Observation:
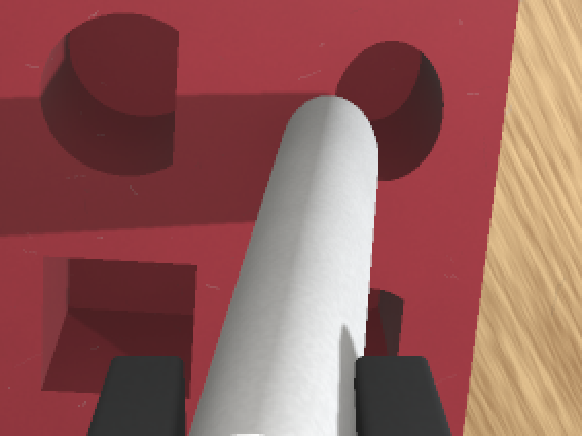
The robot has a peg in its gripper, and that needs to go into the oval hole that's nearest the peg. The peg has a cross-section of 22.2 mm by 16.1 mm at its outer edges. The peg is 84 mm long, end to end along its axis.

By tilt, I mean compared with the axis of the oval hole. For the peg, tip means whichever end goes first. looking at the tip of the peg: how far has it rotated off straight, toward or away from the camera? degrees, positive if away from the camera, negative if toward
+2.4°

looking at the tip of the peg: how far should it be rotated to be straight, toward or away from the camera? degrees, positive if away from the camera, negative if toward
-2.4°

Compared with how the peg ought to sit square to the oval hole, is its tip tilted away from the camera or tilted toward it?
Away from the camera

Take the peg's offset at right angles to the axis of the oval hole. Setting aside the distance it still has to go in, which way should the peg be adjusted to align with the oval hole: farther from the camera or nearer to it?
Nearer

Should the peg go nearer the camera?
Yes

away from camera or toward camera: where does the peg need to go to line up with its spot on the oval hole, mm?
toward camera, 5.3 mm

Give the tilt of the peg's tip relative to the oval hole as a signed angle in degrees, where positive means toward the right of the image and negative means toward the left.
+7.5°

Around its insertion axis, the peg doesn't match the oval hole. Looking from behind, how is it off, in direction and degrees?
Counter-clockwise by 3.9°

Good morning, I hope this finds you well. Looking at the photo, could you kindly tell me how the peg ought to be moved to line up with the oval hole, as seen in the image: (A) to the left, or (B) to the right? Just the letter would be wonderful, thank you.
B
